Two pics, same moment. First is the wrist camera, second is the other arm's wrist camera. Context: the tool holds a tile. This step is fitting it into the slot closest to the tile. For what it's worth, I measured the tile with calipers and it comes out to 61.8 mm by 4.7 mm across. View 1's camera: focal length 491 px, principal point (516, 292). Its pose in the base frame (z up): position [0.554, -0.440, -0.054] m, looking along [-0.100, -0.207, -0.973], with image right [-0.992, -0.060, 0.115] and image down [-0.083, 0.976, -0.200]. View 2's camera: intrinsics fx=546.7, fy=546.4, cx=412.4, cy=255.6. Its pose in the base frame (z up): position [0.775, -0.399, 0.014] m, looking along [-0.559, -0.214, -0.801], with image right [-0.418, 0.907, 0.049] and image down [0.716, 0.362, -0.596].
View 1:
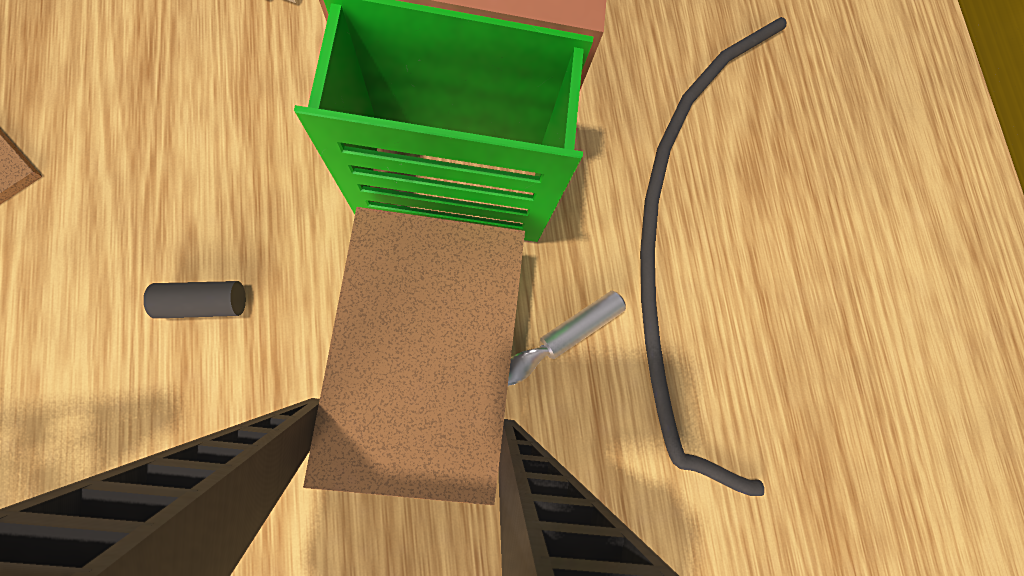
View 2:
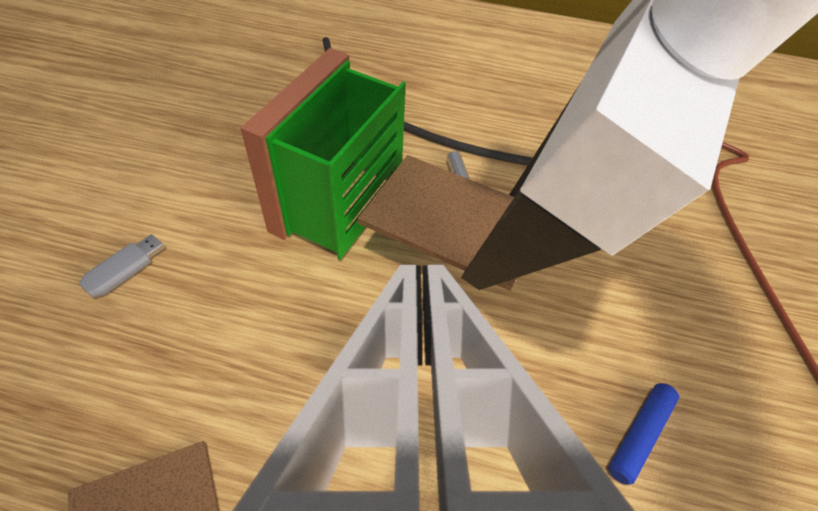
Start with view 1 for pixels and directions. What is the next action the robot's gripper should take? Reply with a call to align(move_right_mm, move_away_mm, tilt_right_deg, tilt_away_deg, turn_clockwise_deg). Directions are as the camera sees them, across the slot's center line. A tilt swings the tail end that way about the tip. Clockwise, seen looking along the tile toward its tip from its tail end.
align(0.0, 0.0, 0, 0, 0)
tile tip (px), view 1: (442, 220)
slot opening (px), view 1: (445, 200)
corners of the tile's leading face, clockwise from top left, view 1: (356, 206), (525, 230), (523, 234), (359, 211)
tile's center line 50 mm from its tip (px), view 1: (422, 355)
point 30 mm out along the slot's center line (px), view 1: (433, 277)
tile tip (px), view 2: (383, 187)
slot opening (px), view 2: (372, 182)
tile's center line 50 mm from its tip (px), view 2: (457, 218)
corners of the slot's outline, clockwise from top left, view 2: (396, 149), (396, 155), (345, 219), (344, 212)
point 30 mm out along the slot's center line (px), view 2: (415, 200)
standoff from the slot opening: 8.2 mm
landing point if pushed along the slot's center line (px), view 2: (372, 182)
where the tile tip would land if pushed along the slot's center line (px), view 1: (445, 200)
